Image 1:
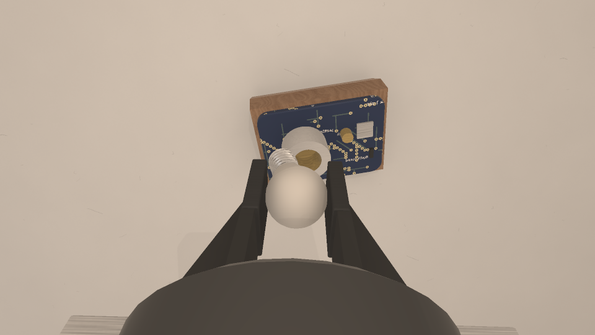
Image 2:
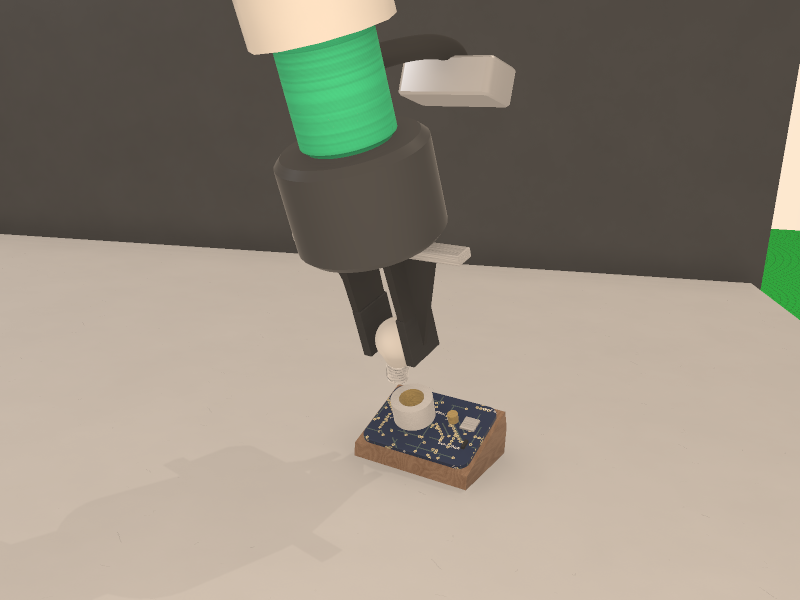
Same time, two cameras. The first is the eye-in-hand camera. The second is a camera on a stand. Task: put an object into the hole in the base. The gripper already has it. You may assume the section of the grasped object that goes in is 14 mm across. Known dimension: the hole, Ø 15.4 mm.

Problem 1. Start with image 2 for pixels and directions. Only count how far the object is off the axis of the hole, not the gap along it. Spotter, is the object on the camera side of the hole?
No

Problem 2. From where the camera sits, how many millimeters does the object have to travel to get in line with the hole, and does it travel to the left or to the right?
6 mm, to the right

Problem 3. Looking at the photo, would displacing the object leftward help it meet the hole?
No

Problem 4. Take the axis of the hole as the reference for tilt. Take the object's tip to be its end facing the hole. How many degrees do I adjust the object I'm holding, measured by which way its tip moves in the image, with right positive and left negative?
8°

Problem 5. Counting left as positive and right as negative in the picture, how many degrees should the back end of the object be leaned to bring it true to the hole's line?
8°

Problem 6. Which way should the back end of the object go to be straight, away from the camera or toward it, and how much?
Away from the camera, 3 degrees.

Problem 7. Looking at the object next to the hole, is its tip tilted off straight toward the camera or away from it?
Its tip is tilted off away from the camera.
